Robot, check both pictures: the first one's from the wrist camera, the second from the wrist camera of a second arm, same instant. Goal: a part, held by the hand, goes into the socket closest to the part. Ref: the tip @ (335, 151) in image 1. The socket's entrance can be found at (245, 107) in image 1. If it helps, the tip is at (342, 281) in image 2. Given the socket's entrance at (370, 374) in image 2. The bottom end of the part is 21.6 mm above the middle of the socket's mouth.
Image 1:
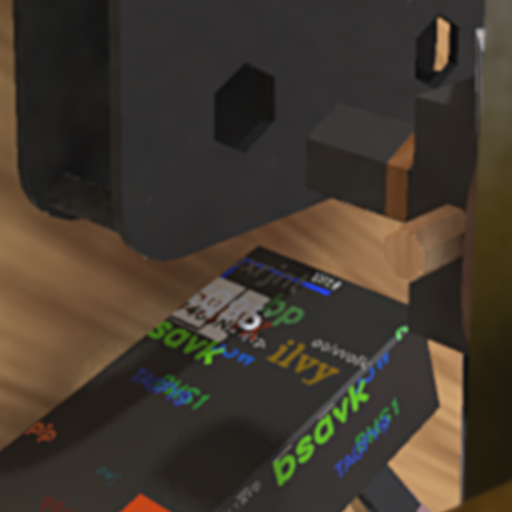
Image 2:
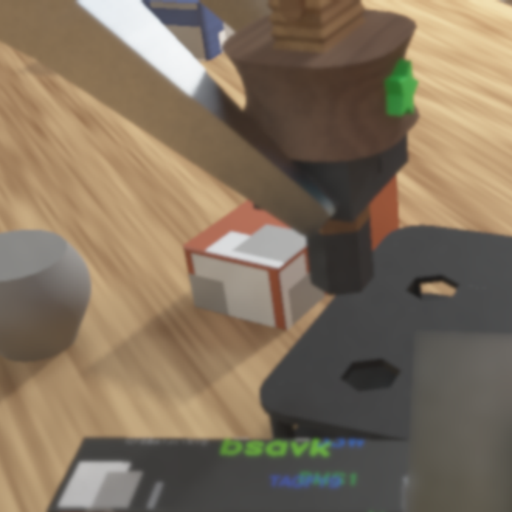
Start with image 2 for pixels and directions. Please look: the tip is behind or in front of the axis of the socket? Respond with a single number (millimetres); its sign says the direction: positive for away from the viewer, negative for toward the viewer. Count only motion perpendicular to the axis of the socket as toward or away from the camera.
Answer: 2.2
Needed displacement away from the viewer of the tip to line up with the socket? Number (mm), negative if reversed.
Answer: -2.2
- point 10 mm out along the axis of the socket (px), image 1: (296, 123)
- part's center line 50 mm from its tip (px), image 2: (319, 20)
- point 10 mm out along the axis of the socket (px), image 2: (367, 334)
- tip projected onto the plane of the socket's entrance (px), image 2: (350, 370)
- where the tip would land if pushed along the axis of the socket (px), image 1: (219, 114)
